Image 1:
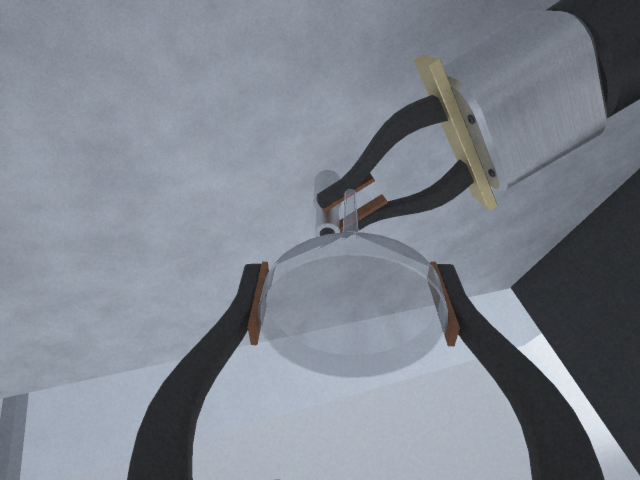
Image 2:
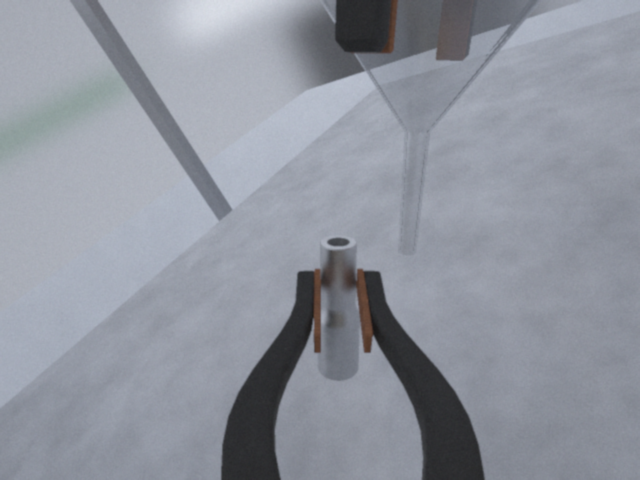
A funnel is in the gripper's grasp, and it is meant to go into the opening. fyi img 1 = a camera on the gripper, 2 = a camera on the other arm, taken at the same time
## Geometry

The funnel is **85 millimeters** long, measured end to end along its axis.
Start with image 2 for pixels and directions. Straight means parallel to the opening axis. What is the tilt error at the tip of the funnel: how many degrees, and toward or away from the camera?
2° toward the camera

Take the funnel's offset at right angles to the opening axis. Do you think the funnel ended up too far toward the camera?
Yes

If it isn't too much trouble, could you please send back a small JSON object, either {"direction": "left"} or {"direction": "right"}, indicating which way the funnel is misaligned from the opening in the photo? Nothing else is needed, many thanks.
{"direction": "right"}

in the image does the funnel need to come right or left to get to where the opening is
left

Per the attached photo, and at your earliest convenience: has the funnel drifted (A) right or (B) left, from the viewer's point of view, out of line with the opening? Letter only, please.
A
